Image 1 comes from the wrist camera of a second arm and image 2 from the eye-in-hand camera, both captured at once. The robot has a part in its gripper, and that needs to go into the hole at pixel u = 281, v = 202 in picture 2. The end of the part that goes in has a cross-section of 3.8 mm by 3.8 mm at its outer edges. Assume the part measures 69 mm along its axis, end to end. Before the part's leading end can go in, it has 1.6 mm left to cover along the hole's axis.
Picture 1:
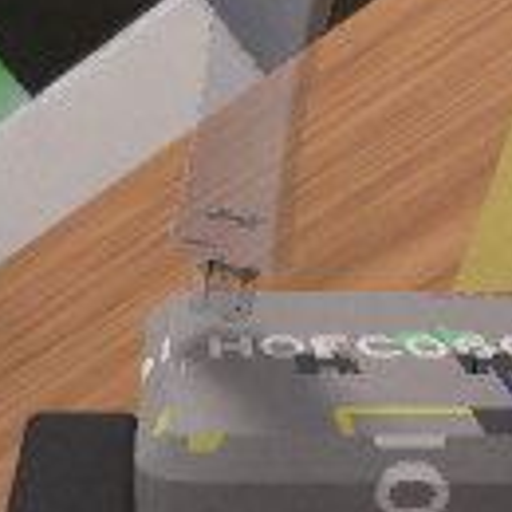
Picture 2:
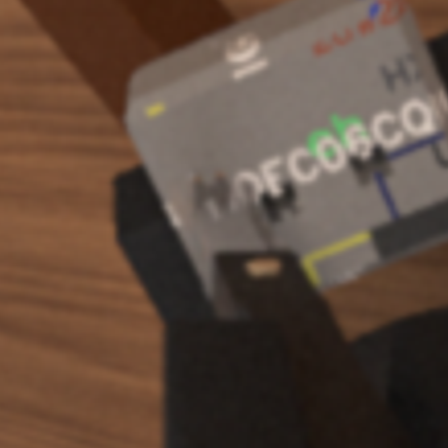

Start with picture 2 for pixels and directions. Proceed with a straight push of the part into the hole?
Not yet. Tilt the part's tail end 7.9° left and 2.3° farther from the camera, pivoting on its tip. Twist it 25.0° counterclockwise, as seen from its tail end. Move the part 8.8 mm right and 4.7 mm farther from the camera. Then slide it straight in.
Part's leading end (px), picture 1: [220, 312]
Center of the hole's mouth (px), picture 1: [326, 363]
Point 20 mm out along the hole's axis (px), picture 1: [336, 82]
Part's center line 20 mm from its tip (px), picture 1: [262, 53]
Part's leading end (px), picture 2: [203, 183]
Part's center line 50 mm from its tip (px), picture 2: [306, 378]
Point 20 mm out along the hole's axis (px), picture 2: [299, 275]
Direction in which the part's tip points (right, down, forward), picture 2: [-0.09, -0.26, 0.96]
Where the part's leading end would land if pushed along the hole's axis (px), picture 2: [203, 179]
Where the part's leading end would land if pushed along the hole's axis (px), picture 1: [220, 331]
